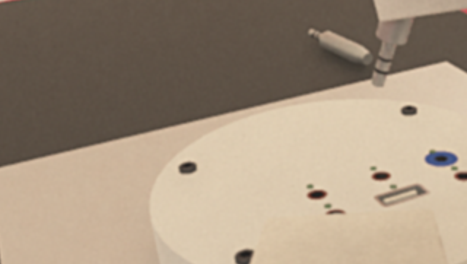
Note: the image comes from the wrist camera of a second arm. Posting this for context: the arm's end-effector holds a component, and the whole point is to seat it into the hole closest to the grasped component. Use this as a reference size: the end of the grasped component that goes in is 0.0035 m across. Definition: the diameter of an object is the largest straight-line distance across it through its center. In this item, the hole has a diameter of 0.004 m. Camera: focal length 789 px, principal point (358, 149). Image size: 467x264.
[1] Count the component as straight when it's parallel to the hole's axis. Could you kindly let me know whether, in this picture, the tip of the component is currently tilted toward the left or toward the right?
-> The tip is tilted toward the left.
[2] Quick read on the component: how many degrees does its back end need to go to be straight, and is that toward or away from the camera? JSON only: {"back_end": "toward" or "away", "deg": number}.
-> {"back_end": "away", "deg": 4}
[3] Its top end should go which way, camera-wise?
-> Away from the camera.
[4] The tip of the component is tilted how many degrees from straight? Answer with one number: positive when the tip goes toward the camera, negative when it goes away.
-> -4°
